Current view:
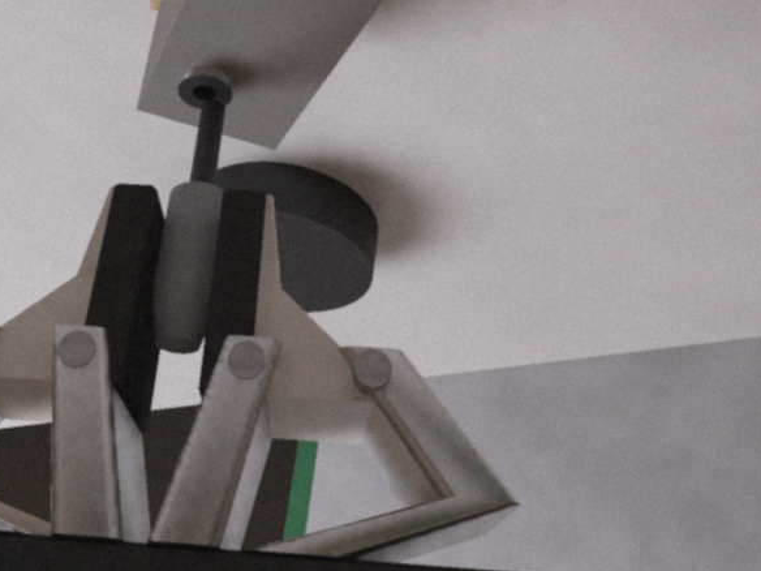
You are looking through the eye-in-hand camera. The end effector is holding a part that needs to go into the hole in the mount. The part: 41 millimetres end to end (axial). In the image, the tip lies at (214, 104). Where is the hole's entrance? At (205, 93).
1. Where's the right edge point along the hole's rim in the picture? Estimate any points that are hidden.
(217, 95)
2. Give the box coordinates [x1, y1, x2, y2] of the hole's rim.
[192, 84, 217, 101]
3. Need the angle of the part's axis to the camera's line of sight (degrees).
52.6
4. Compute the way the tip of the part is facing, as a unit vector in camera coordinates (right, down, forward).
[0.07, -0.80, 0.60]
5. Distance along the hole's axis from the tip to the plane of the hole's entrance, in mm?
1.3 mm
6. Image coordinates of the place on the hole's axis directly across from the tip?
(204, 99)
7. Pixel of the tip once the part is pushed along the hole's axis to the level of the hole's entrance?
(214, 98)
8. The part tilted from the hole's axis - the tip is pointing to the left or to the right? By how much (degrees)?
0.0°
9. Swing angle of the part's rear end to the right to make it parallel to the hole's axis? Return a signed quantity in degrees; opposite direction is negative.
0.0
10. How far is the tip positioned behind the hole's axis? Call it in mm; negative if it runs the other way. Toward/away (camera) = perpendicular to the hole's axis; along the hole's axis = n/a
+1.0
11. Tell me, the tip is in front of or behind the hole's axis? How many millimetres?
1.0 mm behind
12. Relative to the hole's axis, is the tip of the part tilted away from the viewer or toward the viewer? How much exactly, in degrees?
0.3° toward
